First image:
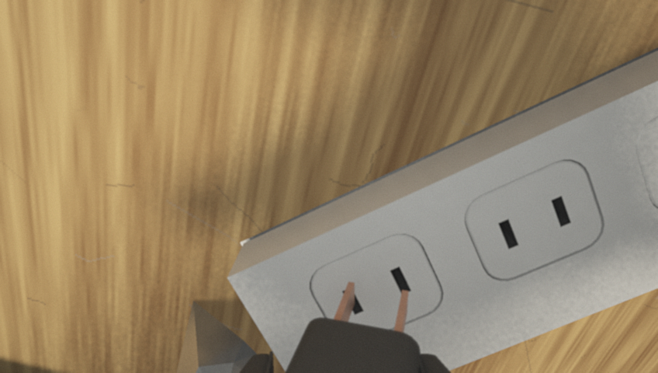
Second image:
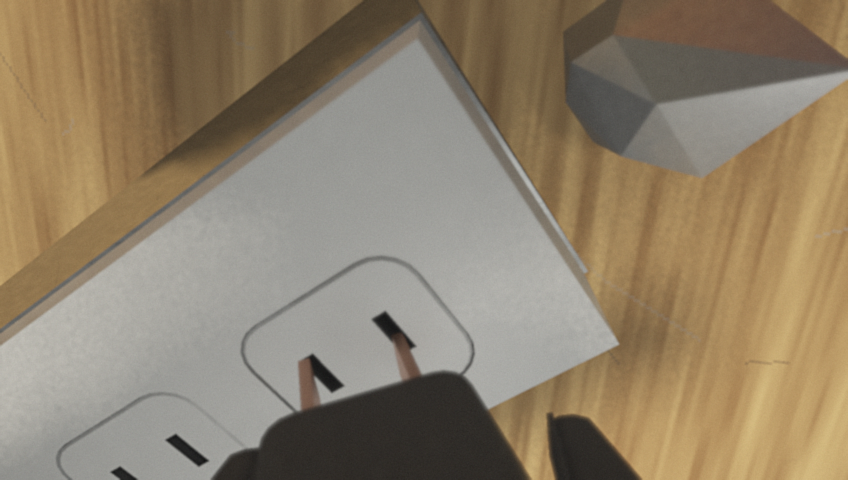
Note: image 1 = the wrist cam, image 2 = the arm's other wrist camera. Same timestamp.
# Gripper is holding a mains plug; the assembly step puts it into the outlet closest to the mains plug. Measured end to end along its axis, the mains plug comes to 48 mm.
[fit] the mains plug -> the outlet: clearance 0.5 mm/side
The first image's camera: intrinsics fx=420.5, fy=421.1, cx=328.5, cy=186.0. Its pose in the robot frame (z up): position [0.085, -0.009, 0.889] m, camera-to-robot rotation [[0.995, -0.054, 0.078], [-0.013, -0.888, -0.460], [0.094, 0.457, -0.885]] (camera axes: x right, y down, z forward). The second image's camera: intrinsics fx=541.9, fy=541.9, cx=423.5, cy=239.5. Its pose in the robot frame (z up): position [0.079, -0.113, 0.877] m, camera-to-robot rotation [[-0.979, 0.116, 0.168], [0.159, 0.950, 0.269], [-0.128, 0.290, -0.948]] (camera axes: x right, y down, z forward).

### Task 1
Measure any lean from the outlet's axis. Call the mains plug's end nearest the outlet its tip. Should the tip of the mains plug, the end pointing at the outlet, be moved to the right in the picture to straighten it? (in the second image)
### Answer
Yes
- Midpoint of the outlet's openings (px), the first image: x=376, y=291
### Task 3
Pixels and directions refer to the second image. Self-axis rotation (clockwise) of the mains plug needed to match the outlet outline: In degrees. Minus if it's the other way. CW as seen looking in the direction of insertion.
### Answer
-26
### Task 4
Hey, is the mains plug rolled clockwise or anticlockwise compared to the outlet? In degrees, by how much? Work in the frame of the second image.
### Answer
26 deg clockwise
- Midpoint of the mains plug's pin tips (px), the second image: x=355, y=365
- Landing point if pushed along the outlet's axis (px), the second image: x=357, y=353
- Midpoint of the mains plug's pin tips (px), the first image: x=377, y=296
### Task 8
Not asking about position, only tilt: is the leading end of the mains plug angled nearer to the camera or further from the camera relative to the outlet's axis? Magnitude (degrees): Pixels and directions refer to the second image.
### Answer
13 deg further
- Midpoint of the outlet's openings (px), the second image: x=357, y=353
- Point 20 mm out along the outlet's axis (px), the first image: x=387, y=343
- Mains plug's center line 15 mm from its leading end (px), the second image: x=372, y=432
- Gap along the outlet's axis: 2 mm
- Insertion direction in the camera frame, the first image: [0.00, -0.28, 0.96]
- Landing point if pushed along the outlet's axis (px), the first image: x=376, y=291
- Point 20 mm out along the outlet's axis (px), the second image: x=335, y=473
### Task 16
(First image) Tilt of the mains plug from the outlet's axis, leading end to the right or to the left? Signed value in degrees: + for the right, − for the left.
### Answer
17
